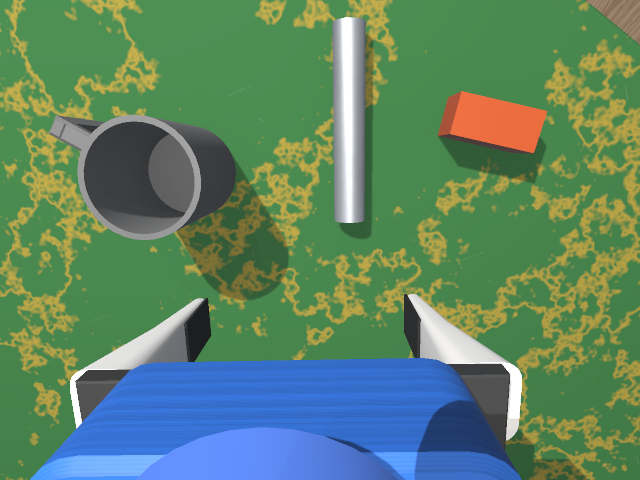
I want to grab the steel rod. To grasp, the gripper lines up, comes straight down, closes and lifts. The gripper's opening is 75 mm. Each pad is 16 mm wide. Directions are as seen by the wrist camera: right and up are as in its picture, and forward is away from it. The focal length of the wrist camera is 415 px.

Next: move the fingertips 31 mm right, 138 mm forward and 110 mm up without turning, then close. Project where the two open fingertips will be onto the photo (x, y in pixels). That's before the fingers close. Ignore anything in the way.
(303, 128) and (408, 125)

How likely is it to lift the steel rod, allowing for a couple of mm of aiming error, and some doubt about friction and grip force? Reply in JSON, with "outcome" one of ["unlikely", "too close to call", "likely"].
{"outcome": "likely"}

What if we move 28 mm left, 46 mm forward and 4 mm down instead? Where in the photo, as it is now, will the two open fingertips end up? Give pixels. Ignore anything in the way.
(177, 307) and (327, 304)

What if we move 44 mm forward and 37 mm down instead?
(233, 375) and (385, 372)
